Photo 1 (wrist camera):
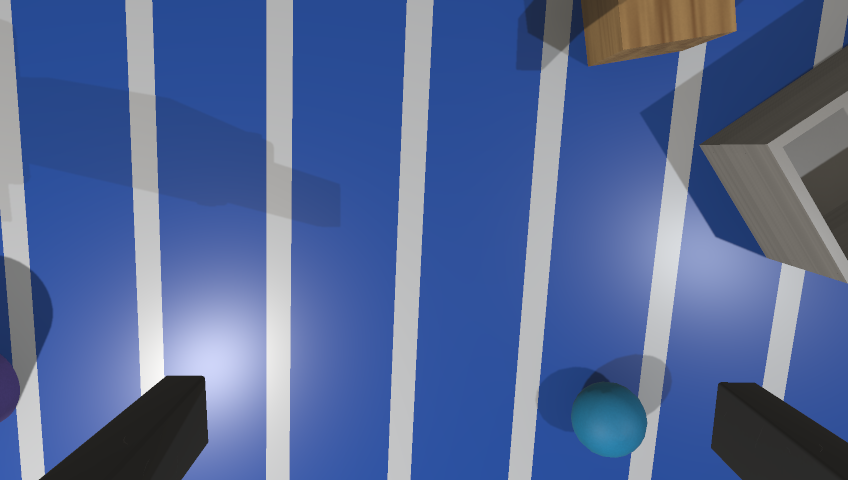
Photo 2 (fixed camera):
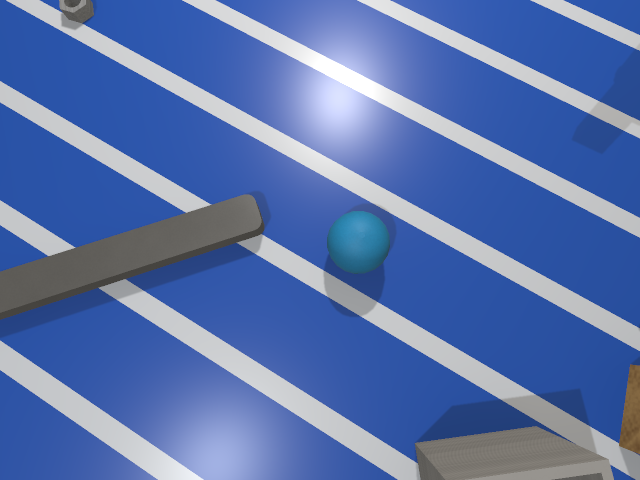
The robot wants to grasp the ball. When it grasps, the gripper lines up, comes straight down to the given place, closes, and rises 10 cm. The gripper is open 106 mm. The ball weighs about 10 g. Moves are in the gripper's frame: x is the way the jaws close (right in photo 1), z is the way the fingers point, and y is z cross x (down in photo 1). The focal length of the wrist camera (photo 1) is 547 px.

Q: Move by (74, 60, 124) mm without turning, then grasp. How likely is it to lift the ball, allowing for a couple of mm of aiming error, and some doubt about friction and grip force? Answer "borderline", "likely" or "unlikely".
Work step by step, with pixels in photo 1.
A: Open fingertips: (482, 405) and (716, 408)
Their height above the table: 11 mm
Way in: clear.
The fingers overlap it by 21 mm from their tips.
Width at the pads: 31 mm
Once gripped, the pads press on it head-on.
Weight: about 10 g
Center of mass: (608, 418), 3 mm horizontally from the middle of where it's gripped
The pads can hold that.
Answer: likely

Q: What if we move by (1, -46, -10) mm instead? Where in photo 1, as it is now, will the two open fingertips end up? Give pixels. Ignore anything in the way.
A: (175, 190) and (776, 200)
